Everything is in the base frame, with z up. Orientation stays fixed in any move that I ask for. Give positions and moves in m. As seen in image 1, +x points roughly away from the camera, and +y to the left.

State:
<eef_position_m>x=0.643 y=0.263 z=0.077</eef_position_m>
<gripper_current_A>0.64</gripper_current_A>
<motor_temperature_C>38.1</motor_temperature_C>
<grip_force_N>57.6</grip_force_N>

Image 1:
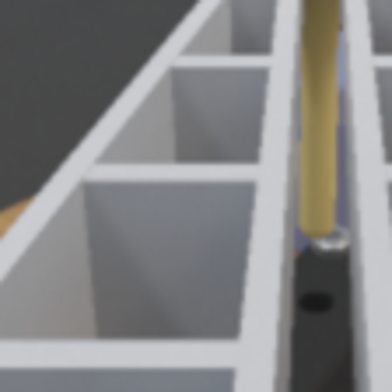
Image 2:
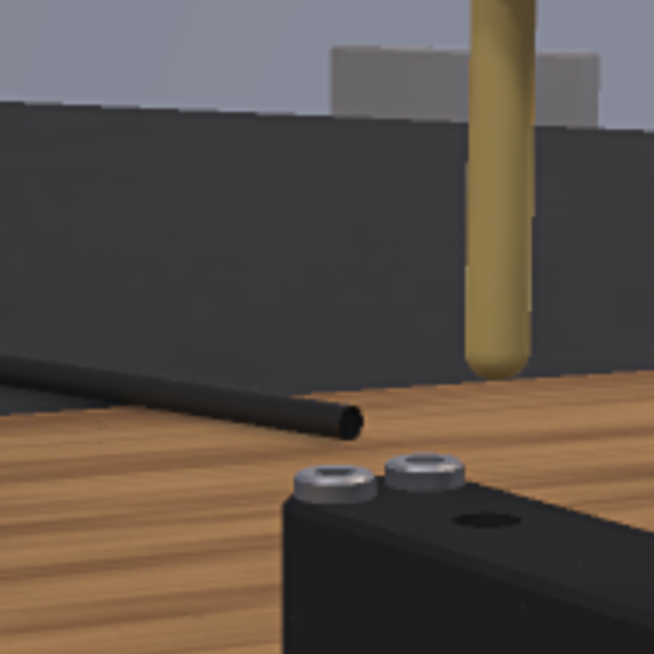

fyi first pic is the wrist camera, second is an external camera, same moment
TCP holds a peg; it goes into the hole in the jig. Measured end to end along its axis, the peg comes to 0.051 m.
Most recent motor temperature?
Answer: 38.1 C
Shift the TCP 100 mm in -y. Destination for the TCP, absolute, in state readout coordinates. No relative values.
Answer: x=0.643 y=0.163 z=0.077
